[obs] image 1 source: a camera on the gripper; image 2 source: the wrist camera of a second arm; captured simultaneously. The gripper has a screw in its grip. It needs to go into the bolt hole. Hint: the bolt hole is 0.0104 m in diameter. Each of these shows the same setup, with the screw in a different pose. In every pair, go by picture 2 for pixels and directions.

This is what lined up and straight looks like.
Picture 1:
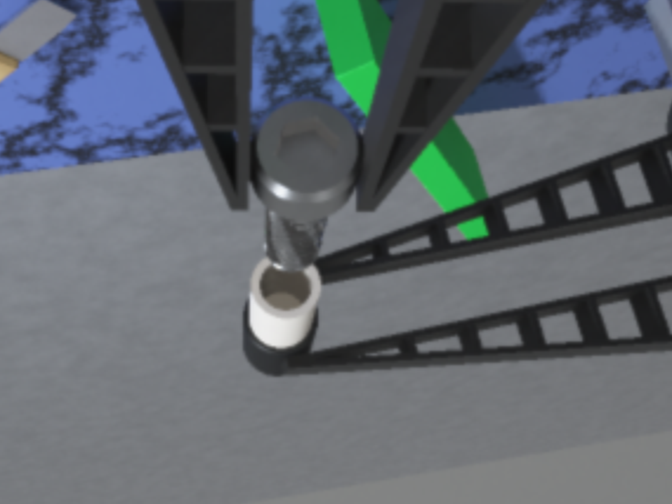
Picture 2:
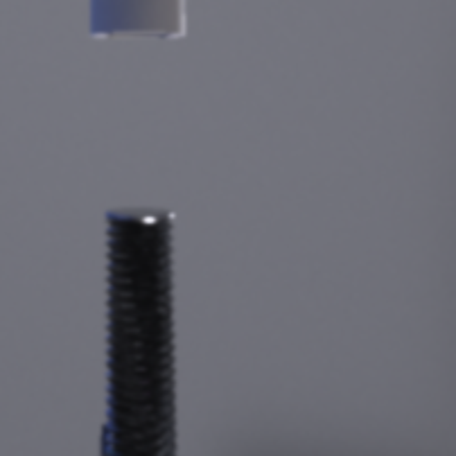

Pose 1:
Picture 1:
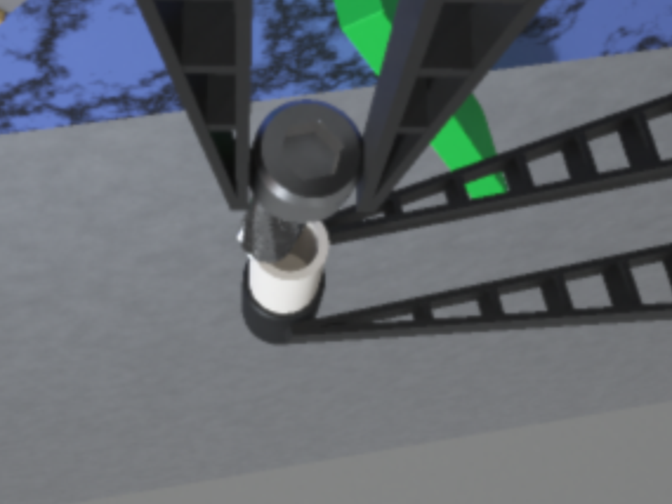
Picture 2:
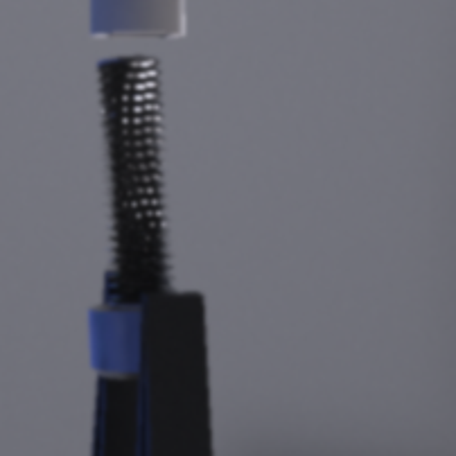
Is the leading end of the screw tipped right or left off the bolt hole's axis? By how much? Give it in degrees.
left, 3°
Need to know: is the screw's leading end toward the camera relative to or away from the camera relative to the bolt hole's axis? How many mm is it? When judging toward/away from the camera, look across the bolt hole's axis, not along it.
away, 4.1 mm
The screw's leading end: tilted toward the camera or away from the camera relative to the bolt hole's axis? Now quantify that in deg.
away, 6°
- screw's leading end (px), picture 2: (128, 60)
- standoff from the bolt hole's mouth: 3.4 mm
